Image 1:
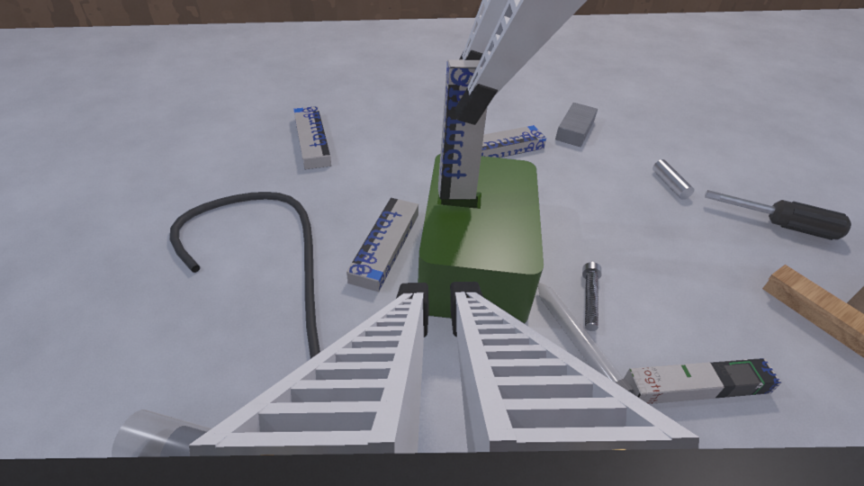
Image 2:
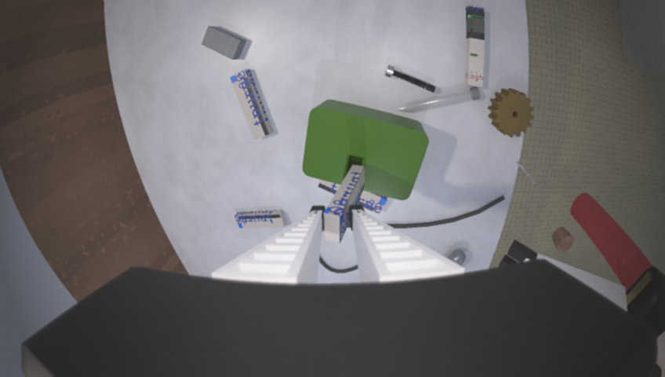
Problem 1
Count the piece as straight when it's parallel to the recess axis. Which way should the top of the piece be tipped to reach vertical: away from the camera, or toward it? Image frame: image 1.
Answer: toward
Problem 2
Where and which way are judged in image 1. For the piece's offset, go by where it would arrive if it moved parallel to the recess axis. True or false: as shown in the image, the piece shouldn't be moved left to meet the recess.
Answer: True
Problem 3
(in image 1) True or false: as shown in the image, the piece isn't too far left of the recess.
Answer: False
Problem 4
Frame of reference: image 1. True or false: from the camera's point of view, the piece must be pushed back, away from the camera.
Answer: True
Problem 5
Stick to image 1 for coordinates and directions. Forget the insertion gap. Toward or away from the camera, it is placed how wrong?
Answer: Too much toward the camera
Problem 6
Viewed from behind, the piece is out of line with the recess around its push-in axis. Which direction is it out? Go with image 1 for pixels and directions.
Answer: Counterclockwise
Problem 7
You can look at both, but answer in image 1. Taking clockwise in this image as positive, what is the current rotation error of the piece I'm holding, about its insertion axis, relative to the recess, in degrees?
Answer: -11°
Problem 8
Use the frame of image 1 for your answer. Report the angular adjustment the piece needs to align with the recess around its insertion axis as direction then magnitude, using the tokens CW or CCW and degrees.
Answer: CW 11
